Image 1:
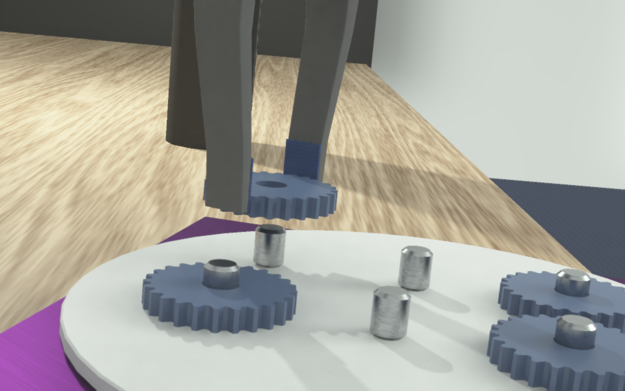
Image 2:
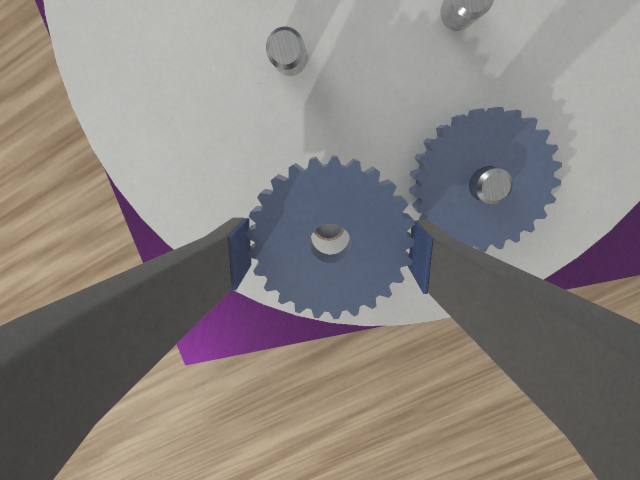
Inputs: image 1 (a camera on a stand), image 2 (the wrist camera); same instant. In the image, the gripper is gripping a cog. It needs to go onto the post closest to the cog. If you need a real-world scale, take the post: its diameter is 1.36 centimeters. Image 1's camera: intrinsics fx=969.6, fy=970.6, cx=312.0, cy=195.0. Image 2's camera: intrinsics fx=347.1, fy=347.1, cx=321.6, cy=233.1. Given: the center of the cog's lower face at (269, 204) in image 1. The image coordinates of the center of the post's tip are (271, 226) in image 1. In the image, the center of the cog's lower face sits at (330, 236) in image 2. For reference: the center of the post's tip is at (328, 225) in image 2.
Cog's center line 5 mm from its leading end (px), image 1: (270, 193)
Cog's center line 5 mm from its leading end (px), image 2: (330, 240)
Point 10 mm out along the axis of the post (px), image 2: (328, 232)
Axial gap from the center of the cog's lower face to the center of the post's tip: 10.2 mm
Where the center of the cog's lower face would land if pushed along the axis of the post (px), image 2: (330, 228)
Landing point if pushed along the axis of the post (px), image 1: (267, 226)

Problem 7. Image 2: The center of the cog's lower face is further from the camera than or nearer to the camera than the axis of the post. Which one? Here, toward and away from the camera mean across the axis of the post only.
Further

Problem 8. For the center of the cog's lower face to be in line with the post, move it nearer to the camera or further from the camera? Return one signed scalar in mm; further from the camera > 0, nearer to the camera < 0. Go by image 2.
-1.3

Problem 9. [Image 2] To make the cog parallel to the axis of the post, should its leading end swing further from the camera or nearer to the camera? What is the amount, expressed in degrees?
0 degrees

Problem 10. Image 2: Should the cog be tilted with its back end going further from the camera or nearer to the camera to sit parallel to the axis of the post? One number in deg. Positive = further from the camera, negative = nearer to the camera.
0

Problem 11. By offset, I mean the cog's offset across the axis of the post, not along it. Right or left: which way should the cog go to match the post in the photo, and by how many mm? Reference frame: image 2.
Left, 0.7 mm
